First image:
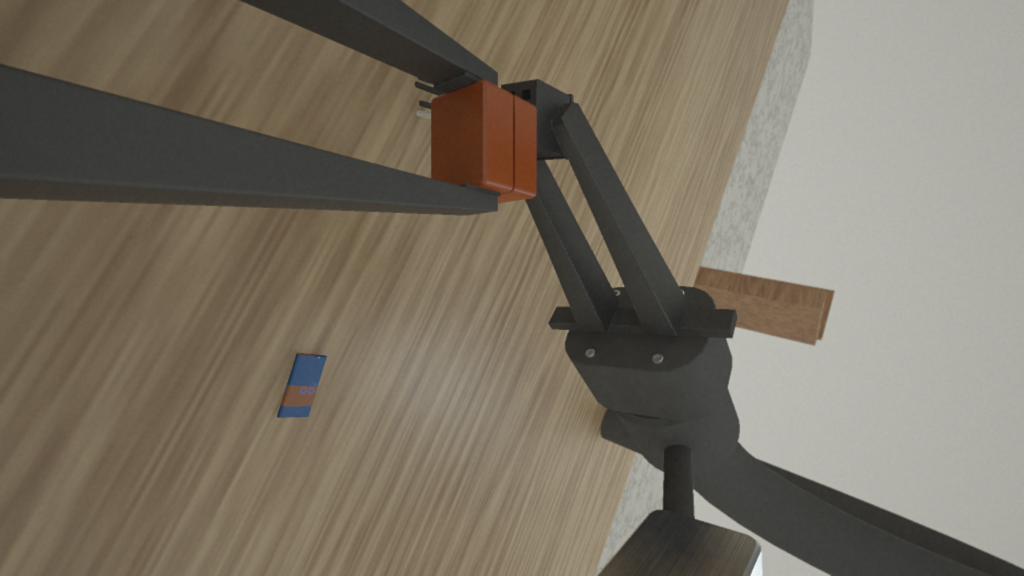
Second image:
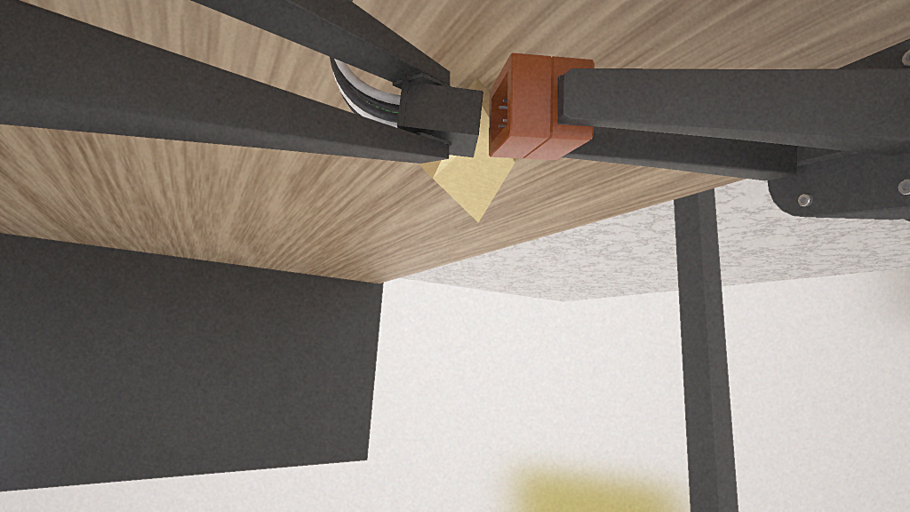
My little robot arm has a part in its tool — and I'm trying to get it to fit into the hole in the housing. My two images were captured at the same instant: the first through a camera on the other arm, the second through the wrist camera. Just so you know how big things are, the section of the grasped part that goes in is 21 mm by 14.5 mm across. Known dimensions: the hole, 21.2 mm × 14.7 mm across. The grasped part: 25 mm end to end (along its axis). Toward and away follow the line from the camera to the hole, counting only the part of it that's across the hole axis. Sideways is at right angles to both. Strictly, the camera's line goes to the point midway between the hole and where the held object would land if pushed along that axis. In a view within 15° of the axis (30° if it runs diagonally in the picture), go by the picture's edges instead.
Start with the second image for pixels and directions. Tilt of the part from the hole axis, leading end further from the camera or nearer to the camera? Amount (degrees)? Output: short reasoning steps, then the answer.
If it were straight, the part would be seen about 80° from end-on
It's seen about 88° from end-on
Its tail end leans 88 - 80 = 8° further from the camera, so its leading end points nearer to the camera
Answer: nearer, 8 degrees
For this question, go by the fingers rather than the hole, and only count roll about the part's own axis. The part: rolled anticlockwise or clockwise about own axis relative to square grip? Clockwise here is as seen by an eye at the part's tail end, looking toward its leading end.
anticlockwise
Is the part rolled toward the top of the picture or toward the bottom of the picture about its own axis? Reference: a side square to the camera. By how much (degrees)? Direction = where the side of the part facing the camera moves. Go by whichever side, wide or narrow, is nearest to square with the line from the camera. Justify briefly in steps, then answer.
Across its leading end, its midline runs from (476, 147) to (480, 105)
Square to the camera, that would run from (475, 148) to (481, 103)
So it's rolled about 23° toward the top of the picture
Answer: up, 23 degrees
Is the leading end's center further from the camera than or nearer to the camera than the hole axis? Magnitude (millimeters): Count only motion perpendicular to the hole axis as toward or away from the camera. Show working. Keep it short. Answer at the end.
The second image: leading end at (478, 126), hole at (498, 110)
The first image: leading end at (517, 114), hole at (508, 157)
Let g be the gap along the axis, d the offset away from the second image's camera, and s the offset downward in the second image
s ≈ 5.3 mm
In the second image it looks 6.4 mm out along the axis: 0.98 g + 0.21 d = 6.4
In the first image it looks -13.8 mm across the axis (down is positive): -0.74 d - 0.67 s = -13.8
Solving: g = 3.6 mm, d = 13.8 mm
Answer: further, 13.8 mm
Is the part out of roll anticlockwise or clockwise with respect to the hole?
anticlockwise
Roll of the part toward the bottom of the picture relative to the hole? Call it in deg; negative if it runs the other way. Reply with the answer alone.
-6
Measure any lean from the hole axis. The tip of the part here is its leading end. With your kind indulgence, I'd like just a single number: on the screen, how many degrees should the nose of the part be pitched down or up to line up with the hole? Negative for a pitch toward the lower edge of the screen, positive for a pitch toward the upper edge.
+3°
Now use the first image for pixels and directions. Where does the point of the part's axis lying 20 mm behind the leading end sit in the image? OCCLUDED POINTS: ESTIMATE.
(547, 126)
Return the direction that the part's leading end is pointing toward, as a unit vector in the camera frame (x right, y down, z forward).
[-0.53, 0.10, -0.84]
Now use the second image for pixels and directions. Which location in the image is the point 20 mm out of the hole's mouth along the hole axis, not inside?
(432, 105)
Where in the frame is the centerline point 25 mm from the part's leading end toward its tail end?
(403, 117)
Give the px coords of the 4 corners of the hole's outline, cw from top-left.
(507, 71), (507, 124), (490, 143), (491, 98)
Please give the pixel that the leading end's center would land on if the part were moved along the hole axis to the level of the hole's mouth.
(488, 127)
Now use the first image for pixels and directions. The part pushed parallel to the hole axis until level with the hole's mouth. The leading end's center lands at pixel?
(511, 111)
